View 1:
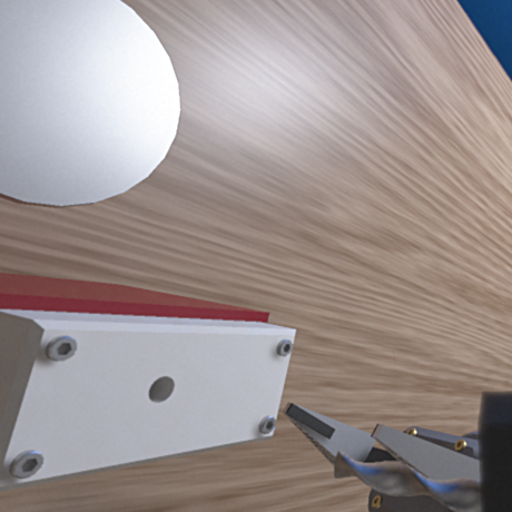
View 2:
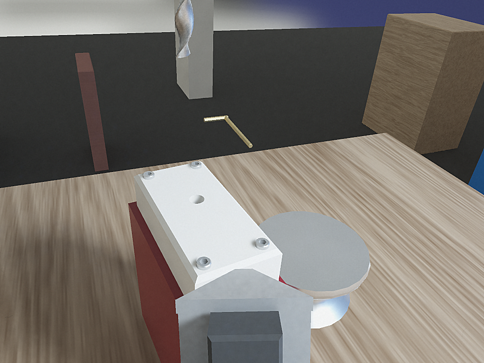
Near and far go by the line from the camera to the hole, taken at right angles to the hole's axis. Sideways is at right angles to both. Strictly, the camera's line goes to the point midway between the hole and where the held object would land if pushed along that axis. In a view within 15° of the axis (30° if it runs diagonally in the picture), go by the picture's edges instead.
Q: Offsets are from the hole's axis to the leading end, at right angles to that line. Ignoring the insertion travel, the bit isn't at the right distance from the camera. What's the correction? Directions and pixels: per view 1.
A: Move it farther from the camera.

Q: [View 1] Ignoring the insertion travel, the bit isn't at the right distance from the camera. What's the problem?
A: It's too close to the camera.

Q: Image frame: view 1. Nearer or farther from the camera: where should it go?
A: farther

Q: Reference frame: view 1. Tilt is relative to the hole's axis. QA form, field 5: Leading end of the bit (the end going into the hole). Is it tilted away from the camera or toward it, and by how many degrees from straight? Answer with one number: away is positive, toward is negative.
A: -13°

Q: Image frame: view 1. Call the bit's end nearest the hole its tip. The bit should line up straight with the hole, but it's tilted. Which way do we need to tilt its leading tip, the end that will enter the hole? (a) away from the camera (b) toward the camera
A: a

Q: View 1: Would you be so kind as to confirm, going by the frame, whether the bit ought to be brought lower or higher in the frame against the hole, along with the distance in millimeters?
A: Higher, 4 mm
